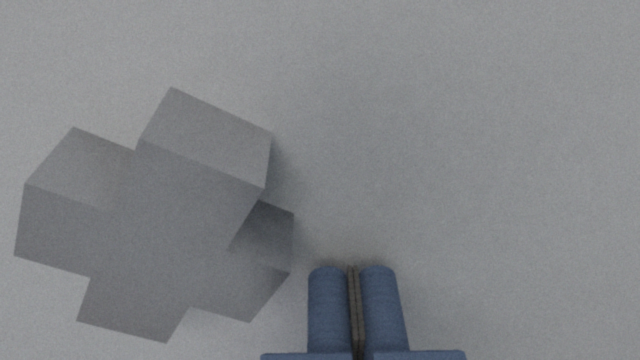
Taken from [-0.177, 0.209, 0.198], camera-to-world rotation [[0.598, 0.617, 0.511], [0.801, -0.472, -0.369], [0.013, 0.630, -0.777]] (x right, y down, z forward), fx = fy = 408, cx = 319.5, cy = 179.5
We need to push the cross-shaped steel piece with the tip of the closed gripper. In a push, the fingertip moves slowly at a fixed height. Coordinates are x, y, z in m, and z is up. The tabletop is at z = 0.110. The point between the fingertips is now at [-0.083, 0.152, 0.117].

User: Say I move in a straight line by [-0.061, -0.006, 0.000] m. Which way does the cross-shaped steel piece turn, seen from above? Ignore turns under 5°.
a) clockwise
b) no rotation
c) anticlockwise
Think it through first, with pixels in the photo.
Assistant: The push goes from [351, 283] to [196, 173].
In the photo, it goes mostly left.
The center of mass is at [168, 232]. Projected to the push's height, it's at [172, 221].
The push's line passes above the center of mass.
Pushing left, above the center of mass, turns it counterclockwise.
Answer: c

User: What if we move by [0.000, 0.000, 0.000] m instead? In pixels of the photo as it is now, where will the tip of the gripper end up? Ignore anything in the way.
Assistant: [351, 284]
